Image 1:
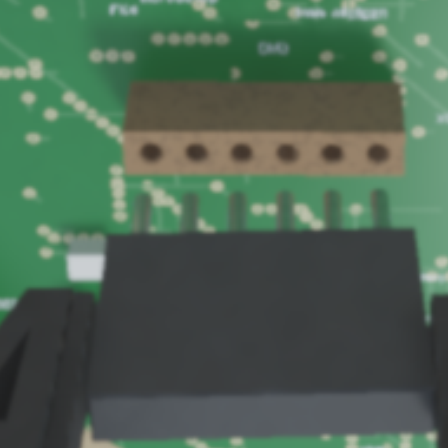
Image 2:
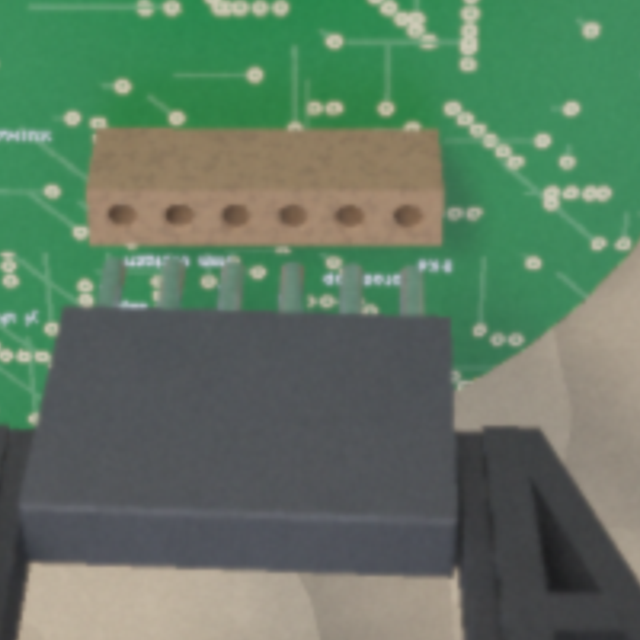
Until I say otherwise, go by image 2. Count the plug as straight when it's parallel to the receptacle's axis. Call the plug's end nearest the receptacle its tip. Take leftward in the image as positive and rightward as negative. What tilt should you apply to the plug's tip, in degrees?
2°
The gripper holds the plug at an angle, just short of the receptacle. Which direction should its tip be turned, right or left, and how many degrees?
Left, 2 degrees
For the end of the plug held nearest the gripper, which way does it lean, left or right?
left
